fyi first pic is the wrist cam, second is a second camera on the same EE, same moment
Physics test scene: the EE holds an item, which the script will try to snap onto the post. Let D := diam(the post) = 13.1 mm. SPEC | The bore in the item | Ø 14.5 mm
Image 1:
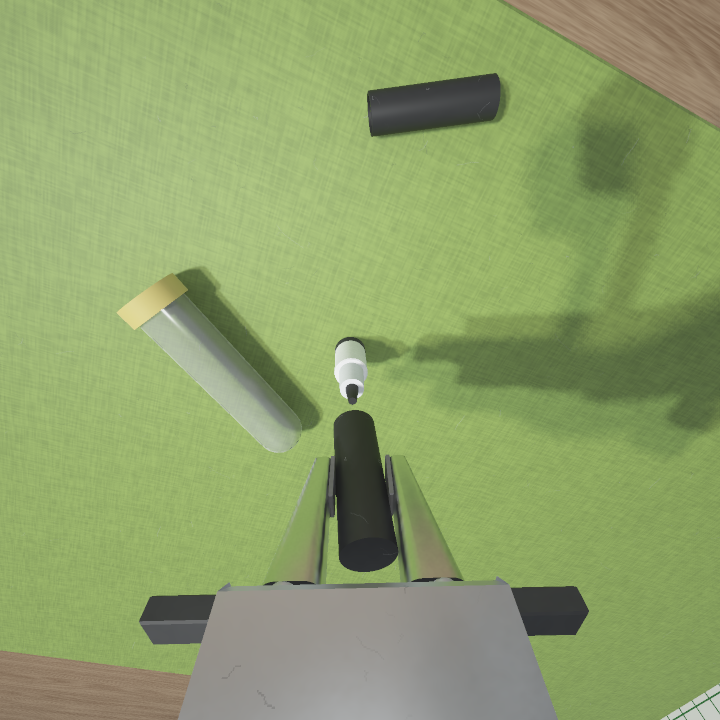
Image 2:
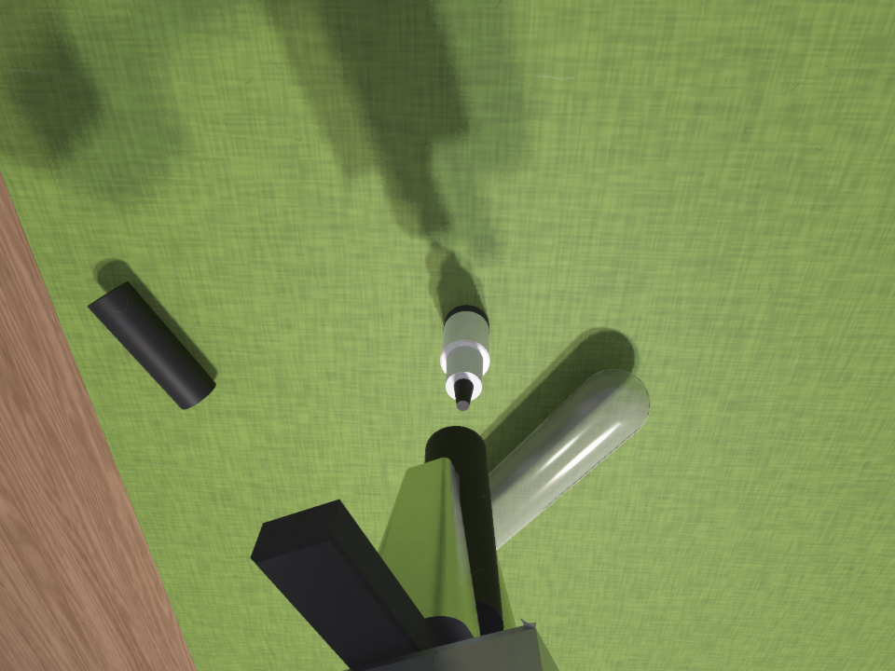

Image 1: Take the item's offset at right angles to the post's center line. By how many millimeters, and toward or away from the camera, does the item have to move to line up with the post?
2 mm away from the camera.
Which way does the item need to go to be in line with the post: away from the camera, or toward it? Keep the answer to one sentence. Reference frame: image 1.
It needs to go away from the camera.
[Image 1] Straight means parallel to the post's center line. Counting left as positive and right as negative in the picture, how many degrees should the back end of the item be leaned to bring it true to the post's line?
2.6°
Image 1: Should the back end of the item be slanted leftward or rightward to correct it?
It should be slanted leftward.
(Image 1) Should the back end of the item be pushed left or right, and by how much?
Left, 2.6°
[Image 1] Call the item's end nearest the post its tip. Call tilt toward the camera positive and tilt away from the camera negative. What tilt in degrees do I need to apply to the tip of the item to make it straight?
-4.2°
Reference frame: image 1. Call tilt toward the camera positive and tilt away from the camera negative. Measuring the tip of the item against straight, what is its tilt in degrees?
+4.2°
